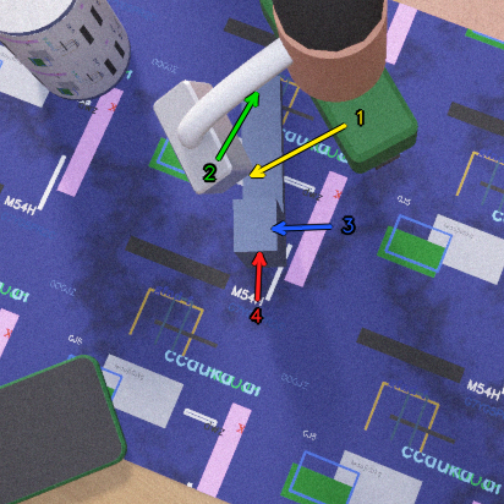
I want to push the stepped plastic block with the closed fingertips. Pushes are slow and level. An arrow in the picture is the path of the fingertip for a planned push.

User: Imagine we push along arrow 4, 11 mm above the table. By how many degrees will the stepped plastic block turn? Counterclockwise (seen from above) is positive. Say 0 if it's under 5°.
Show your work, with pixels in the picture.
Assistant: The push goes from (257, 299) to (259, 254).
In the picture, it goes mostly up.
The center of mass is at (262, 194). Projected to the push's height, it's at (263, 198).
The push's line passes through the center of mass.
Pushing up, through the center of mass, slides it with almost no turn.
Answer: 0
